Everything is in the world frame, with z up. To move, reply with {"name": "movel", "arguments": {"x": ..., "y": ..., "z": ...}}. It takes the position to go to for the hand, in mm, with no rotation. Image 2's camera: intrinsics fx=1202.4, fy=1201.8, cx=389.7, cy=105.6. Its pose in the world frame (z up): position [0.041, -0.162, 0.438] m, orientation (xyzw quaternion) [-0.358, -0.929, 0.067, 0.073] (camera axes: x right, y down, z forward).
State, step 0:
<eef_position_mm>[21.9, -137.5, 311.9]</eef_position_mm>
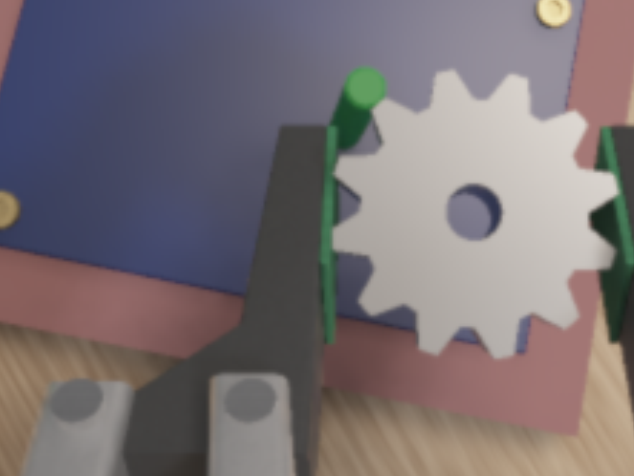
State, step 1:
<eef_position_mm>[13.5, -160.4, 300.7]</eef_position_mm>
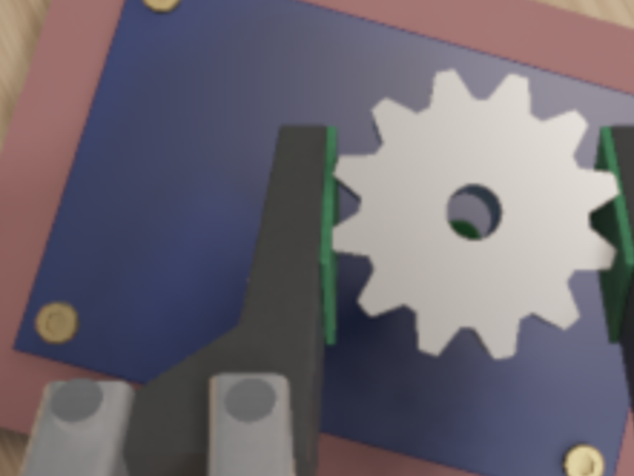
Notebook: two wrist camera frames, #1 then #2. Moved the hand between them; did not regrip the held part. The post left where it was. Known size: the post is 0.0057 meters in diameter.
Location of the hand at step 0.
[21.9, -137.5, 311.9]

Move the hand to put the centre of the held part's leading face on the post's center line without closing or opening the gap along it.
{"name": "movel", "arguments": {"x": 14.4, "y": -158.5, "z": 300.7}}
